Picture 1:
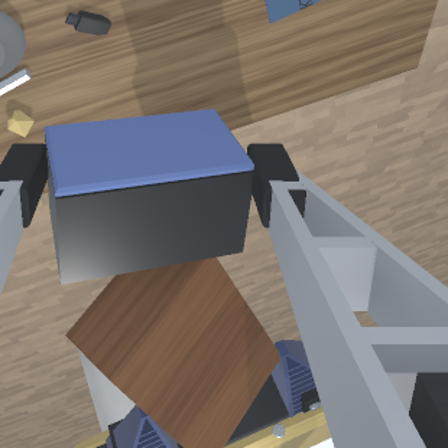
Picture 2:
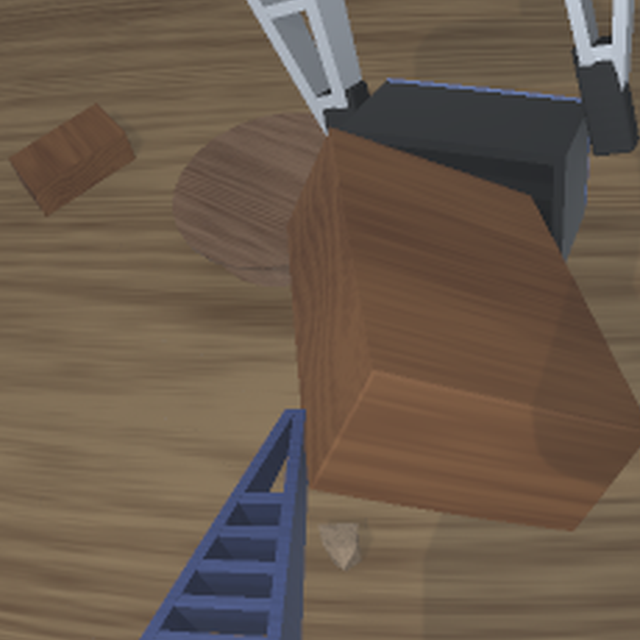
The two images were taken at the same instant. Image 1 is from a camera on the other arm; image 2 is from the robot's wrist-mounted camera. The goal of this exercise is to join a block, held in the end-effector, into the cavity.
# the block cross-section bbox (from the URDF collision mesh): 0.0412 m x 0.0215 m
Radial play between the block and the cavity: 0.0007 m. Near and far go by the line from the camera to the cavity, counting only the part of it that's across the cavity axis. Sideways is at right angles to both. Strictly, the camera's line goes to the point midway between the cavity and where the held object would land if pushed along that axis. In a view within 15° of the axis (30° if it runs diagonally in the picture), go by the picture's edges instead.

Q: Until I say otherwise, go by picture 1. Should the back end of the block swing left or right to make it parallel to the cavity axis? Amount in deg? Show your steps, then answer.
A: Tip at [137, 291]
50 mm back along its center line: [206, 372]
If it were straight, that would be at [133, 403]
The difference has a component of 72.5 px right
At about 3.12 px/mm, that's 72.5 / 3.12 = 23.2 mm
Its back end leans asin(23.2 / 50) = 28° that way, so its tip points left
Final answer: Left, 28 degrees
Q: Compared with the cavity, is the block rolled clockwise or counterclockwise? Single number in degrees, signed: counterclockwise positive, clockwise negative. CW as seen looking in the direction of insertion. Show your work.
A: Across its tip, its midline runs from [85, 356] to [184, 233]
Matched to the cavity, that would run from [72, 329] to [202, 254]
So it's rolled about 28° clockwise
Final answer: -28
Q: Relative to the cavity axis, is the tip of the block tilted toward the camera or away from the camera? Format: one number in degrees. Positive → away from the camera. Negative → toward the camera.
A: -9
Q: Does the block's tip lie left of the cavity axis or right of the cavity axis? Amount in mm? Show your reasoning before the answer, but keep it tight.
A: Tip at [137, 291], cavity at [142, 230]
Gap along the axis ≈ 15.4 mm
Pushed straight in, it lands at [138, 249]
Its miss has a component of 2.7 px left
Scale that way ≈ 3.76 px/mm
Offset = 2.7 / 3.76 = 0.7 mm
Final answer: Left, 0.7 mm
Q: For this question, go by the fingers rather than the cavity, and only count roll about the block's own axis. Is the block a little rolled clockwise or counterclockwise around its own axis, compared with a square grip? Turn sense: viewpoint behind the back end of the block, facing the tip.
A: Clockwise
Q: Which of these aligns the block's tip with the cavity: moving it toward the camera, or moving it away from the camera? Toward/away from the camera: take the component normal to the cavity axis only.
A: Away
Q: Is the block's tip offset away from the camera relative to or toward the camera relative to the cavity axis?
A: Toward
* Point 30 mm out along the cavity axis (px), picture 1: [139, 306]
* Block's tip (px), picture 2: [410, 209]
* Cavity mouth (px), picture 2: [450, 202]
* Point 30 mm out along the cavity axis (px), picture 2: [397, 285]
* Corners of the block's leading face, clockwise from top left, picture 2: [330, 126], [530, 194], [480, 281], [286, 224]
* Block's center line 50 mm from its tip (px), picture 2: [463, 389]
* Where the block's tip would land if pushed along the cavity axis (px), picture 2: [436, 171]
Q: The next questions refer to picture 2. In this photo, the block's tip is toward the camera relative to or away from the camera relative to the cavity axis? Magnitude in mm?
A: Toward, 4.5 mm
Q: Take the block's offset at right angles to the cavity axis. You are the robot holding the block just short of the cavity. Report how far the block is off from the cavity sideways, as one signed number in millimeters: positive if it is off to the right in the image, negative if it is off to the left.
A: -5.8 mm
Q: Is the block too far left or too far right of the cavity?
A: left
